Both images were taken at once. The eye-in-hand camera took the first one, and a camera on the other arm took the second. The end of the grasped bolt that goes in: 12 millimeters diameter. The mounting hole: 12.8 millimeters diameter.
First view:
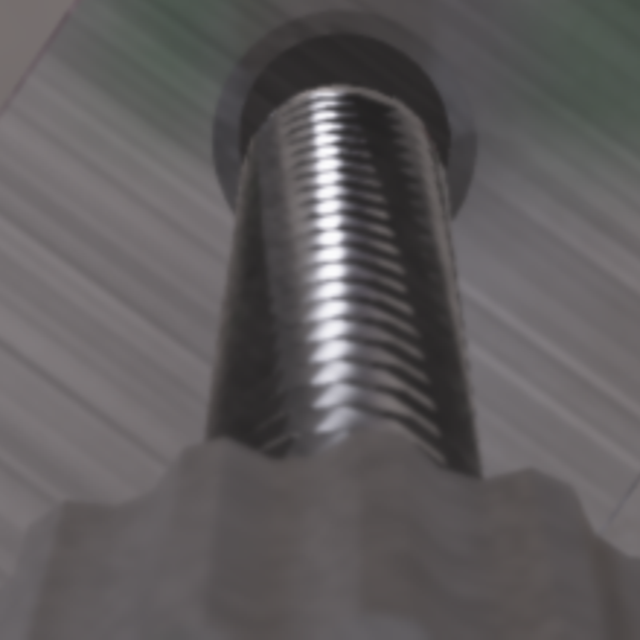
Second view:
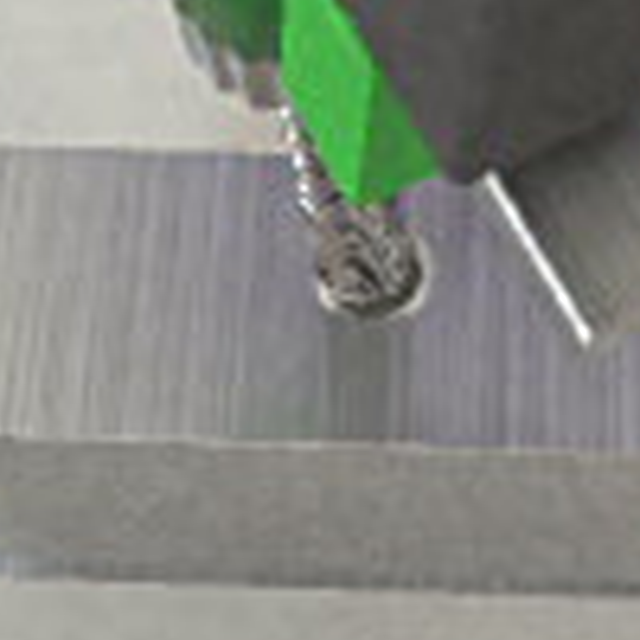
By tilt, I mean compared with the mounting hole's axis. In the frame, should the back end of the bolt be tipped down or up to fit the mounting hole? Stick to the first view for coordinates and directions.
up
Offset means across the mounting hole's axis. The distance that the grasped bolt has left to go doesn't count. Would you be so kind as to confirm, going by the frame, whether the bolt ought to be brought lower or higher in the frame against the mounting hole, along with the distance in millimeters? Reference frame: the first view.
Higher, 1 mm
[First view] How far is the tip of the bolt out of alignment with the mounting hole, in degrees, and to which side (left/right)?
1.5 degrees, left
